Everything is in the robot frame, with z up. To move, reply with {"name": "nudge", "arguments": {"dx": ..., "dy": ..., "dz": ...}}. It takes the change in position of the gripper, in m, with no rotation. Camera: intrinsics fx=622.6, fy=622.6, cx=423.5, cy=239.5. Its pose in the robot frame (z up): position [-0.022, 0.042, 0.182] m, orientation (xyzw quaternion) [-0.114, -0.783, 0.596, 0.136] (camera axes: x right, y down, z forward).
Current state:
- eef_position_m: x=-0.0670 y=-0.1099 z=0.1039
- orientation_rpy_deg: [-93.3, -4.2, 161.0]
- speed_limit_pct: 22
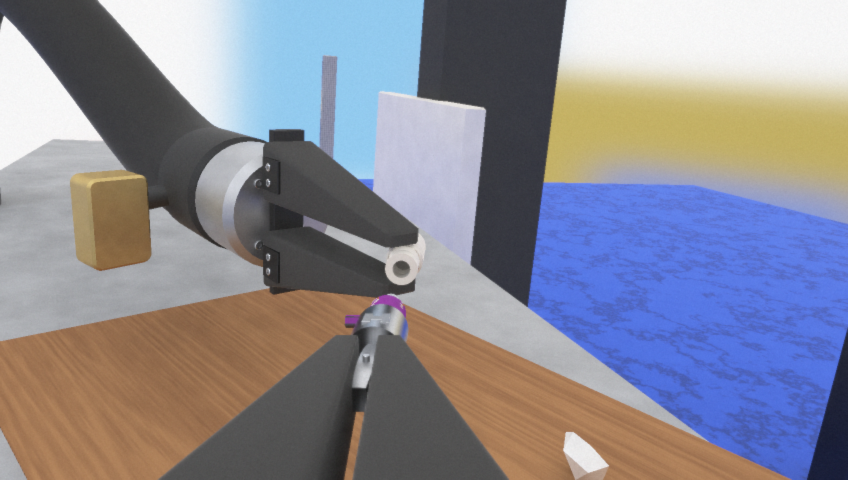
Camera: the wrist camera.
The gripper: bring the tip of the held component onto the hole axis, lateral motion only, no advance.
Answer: {"name": "nudge", "arguments": {"dx": -0.0015, "dy": 0.0002, "dz": 0.0067}}
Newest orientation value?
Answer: [-93.3, -4.2, 161.0]
